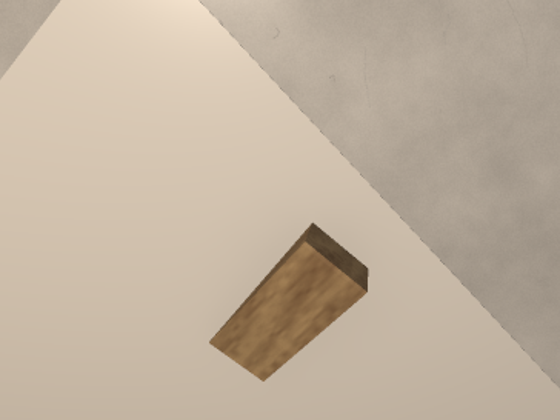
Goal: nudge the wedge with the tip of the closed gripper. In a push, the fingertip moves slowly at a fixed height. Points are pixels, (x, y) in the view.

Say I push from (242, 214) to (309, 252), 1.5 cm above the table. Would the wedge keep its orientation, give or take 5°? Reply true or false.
false
